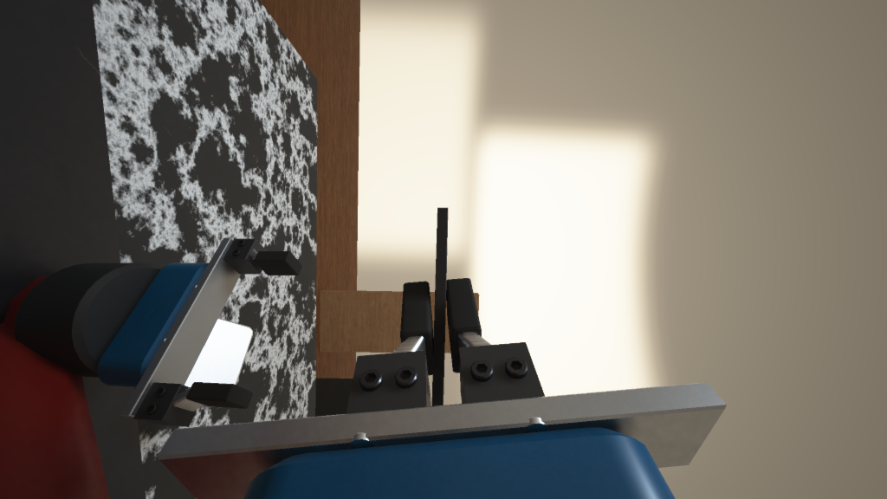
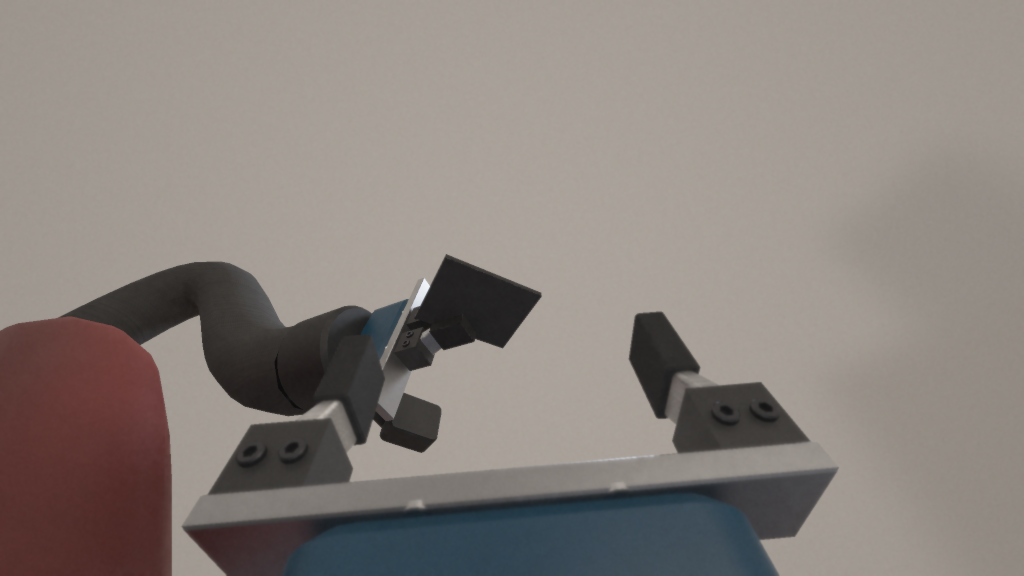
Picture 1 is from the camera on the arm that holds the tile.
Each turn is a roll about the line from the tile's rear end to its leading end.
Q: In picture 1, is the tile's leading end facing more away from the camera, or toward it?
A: away
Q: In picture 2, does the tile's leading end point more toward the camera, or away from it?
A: toward
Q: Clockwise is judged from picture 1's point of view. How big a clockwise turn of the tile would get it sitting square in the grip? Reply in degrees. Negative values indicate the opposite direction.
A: -5.9
